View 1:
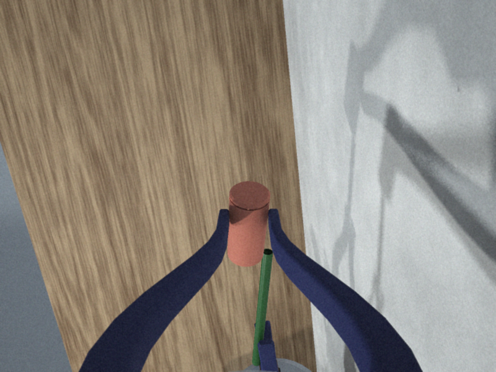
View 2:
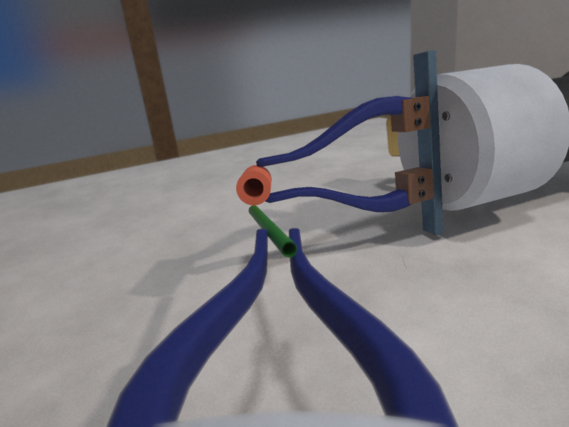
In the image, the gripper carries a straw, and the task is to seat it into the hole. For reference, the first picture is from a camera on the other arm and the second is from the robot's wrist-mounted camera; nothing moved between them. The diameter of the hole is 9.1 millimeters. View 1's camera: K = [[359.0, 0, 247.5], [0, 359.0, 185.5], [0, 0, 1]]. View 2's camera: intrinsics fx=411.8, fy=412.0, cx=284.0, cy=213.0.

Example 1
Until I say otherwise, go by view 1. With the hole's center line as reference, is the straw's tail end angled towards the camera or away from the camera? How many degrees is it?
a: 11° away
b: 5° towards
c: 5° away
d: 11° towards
d
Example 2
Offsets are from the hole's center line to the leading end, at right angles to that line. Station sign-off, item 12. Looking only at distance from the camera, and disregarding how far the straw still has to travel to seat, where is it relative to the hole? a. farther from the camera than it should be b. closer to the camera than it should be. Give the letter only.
a
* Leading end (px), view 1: (267, 251)
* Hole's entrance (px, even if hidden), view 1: (245, 252)
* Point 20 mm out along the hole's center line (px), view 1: (243, 281)
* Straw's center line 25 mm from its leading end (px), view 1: (263, 295)
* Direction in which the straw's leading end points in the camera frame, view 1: [0.06, -0.89, -0.45]
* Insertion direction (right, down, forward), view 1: [0.06, -0.79, -0.61]
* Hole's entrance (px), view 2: (253, 188)
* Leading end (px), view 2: (253, 210)
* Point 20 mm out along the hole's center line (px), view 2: (250, 195)
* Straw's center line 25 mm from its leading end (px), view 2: (262, 220)
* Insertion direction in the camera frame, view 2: [-0.02, -0.20, 0.98]
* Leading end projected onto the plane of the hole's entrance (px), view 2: (253, 210)
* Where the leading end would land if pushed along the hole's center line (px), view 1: (267, 250)
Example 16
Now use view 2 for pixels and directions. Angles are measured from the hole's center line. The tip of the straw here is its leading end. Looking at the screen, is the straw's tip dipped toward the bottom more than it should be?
Yes
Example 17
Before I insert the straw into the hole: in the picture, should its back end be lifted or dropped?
Dropped
